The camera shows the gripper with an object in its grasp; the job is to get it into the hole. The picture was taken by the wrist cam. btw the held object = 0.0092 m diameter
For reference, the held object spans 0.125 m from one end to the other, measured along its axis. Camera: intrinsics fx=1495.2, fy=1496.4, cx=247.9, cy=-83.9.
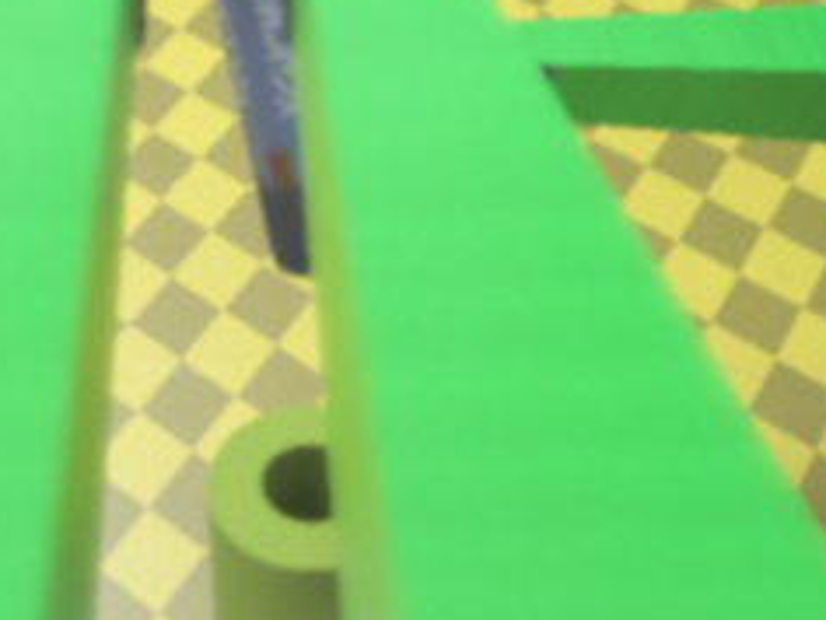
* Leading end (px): [315, 256]
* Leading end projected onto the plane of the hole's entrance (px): [317, 501]

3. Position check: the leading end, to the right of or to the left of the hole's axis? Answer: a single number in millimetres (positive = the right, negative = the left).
0.8

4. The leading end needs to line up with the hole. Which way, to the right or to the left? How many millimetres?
Left, 0.8 mm
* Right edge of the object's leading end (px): [348, 252]
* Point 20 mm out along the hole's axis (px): [309, 354]
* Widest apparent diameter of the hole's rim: 101 px
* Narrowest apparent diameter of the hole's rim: 79 px
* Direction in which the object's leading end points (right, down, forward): [0.18, 0.88, 0.45]

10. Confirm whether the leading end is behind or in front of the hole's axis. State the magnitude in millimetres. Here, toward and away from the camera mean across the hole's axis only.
In front, 2.8 mm
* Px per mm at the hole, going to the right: 8.4
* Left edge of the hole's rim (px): [260, 482]
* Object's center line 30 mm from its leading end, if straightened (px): [312, 13]

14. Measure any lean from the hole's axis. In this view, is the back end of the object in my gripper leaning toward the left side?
Yes

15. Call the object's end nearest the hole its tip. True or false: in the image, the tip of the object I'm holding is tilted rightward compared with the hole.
True
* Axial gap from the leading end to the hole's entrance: 36.4 mm
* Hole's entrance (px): [310, 482]
